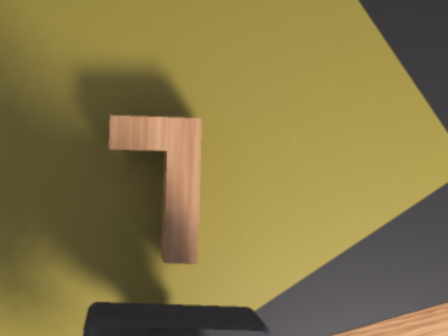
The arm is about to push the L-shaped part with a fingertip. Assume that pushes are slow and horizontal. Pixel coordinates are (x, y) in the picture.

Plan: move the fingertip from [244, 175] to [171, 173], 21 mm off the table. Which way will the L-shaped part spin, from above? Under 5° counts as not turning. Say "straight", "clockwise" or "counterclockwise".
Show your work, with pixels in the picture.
In the picture, it goes mostly left.
The center of mass is at [168, 173].
The push's line passes through the center of mass.
Pushing left, through the center of mass, slides it with almost no turn.
Answer: straight
